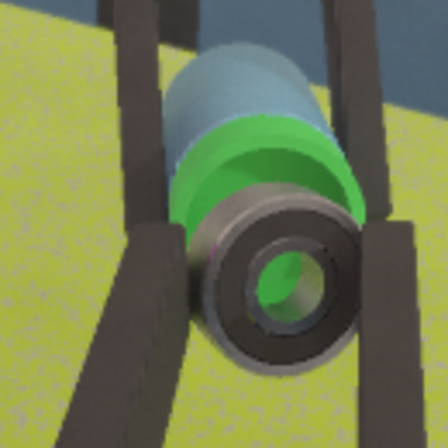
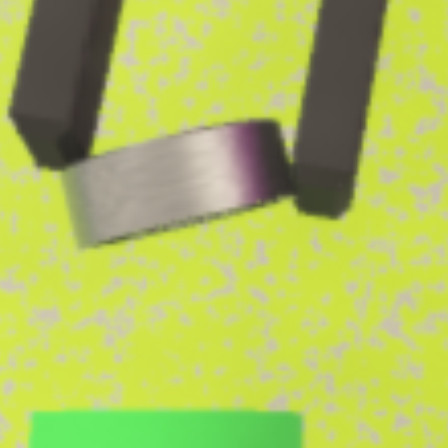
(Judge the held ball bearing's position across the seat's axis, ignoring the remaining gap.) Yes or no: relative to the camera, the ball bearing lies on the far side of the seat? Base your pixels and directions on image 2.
No

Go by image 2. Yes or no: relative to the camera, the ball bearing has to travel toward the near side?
No

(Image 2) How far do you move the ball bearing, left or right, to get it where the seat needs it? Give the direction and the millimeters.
1.4 mm left

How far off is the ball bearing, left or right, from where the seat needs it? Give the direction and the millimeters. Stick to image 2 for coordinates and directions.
1.4 mm right

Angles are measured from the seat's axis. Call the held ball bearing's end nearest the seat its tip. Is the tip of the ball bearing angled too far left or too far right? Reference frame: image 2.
Too far right

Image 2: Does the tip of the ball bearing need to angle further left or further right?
Further left

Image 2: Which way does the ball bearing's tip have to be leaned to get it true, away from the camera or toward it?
Toward

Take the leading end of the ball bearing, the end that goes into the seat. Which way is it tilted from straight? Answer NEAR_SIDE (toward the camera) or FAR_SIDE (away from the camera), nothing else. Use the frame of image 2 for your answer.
FAR_SIDE
